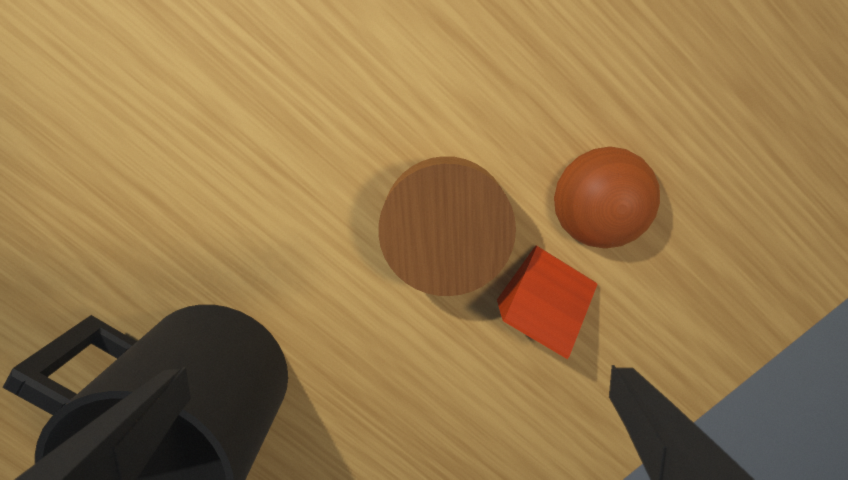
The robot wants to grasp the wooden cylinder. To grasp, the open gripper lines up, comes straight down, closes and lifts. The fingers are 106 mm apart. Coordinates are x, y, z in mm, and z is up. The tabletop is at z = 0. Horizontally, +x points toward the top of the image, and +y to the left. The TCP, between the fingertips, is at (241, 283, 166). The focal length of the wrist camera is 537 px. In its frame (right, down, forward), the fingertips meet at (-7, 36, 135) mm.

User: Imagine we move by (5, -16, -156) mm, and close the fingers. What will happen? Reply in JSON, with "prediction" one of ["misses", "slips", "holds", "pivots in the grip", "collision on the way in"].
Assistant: {"prediction": "holds"}

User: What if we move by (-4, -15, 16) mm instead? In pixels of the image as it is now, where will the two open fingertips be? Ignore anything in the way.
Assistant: (223, 438) and (696, 437)

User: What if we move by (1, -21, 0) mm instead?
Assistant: (270, 379) and (695, 377)

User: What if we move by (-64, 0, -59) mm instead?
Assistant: (274, 446) and (546, 446)

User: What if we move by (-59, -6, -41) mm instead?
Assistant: (277, 468) and (575, 468)
